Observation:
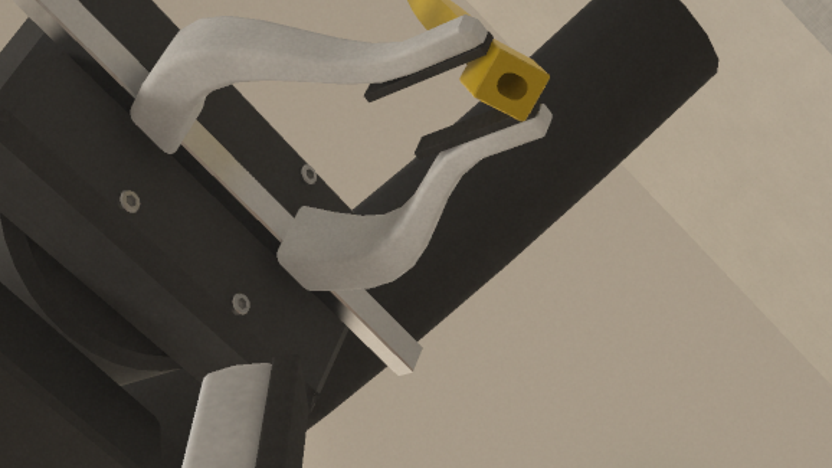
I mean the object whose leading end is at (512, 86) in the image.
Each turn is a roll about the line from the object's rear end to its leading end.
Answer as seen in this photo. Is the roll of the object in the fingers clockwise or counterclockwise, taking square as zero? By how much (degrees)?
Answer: Counterclockwise, 22°
